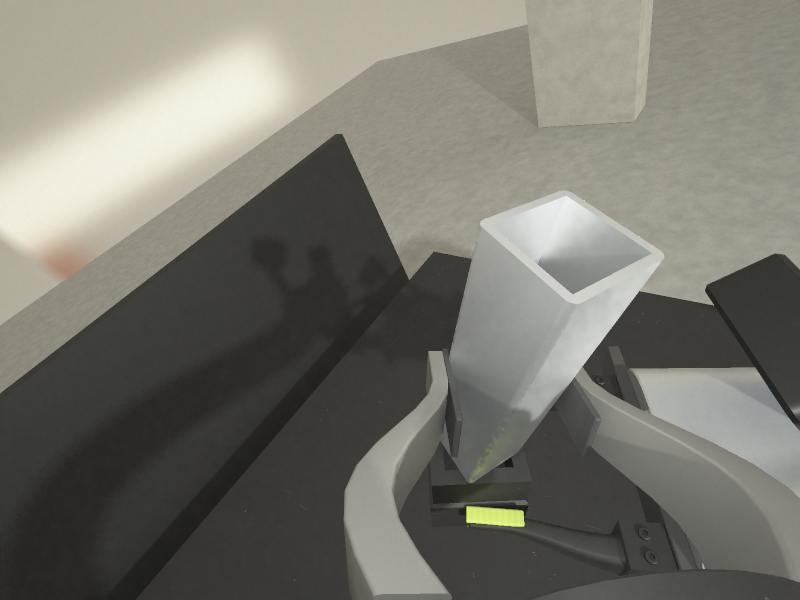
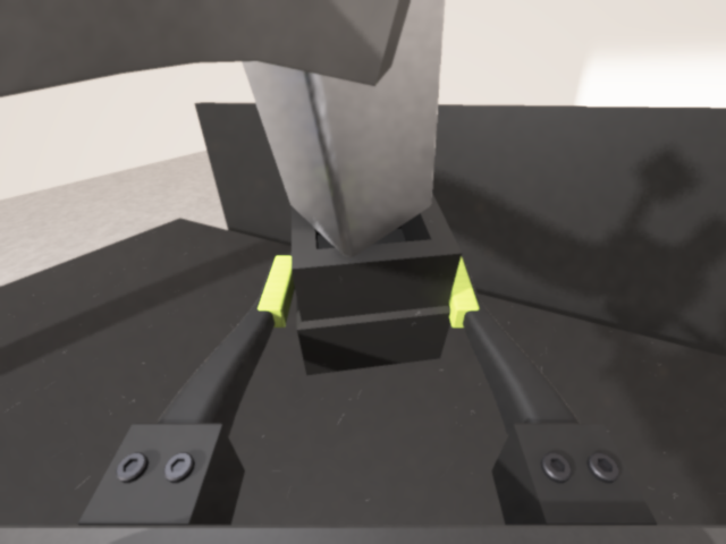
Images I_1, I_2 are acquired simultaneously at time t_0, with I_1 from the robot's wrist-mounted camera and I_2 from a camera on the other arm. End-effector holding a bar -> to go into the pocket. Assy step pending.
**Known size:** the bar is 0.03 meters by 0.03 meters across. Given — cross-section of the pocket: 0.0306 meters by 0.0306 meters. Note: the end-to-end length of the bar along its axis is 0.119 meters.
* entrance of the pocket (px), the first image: (473, 436)
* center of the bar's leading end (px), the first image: (475, 437)
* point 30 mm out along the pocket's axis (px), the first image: (476, 401)
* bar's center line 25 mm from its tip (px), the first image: (486, 415)
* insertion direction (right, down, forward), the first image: [0.09, 0.74, 0.67]
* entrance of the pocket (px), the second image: (366, 210)
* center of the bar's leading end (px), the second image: (359, 202)
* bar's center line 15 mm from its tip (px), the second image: (352, 157)
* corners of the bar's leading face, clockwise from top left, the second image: (287, 201), (367, 157), (435, 203), (348, 260)
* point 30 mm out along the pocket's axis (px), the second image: (368, 103)
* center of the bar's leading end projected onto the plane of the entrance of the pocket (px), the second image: (359, 211)
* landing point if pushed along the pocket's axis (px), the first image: (474, 441)

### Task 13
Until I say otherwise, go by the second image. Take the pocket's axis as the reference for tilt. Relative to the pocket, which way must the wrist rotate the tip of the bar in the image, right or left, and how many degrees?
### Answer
Left, 6 degrees

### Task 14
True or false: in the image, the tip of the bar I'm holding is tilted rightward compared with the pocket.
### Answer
True

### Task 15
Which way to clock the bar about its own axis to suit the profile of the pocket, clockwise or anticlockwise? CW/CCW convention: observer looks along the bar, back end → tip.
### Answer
clockwise

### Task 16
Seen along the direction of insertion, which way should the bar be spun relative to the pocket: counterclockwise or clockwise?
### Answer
It should be spun clockwise.

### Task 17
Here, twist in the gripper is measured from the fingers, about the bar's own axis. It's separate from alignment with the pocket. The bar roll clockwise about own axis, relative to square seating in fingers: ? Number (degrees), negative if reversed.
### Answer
-30

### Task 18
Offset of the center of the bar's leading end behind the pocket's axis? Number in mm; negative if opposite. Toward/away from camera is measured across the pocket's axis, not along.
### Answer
0

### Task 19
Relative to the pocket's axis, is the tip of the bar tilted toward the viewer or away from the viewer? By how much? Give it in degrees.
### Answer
8 deg away

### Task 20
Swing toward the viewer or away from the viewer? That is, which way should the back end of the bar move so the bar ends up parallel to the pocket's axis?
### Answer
away
